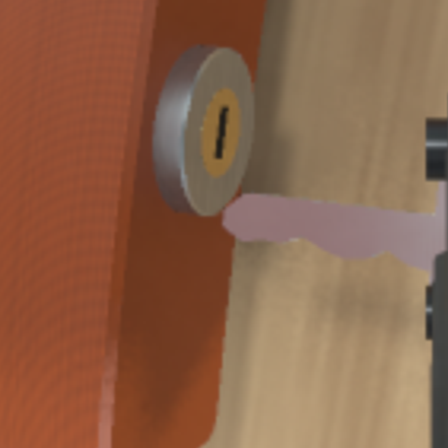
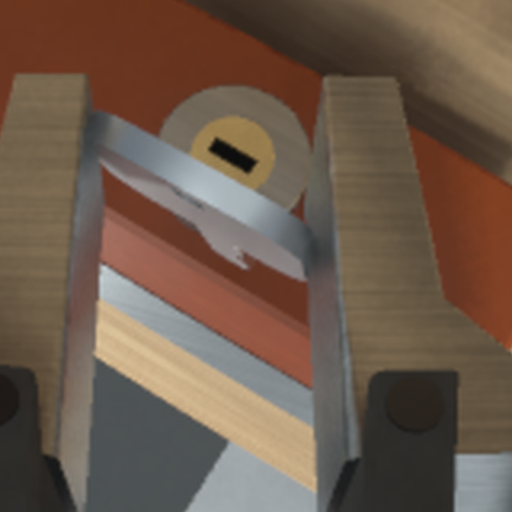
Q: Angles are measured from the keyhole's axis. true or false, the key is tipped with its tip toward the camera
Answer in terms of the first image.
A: false

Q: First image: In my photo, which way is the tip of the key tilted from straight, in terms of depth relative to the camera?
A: Away from the camera

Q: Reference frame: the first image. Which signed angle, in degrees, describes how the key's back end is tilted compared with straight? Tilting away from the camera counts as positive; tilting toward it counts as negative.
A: -10°

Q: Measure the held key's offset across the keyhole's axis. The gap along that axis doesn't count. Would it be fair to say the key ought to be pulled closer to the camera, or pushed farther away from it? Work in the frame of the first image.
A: pushed

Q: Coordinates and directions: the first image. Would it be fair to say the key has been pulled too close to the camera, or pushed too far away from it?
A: pulled

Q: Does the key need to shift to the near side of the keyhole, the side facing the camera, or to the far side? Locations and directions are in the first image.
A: far

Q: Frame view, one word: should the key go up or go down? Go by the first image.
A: up

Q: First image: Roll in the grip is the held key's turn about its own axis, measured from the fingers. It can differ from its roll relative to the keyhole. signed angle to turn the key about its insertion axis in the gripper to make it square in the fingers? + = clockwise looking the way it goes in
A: -30°
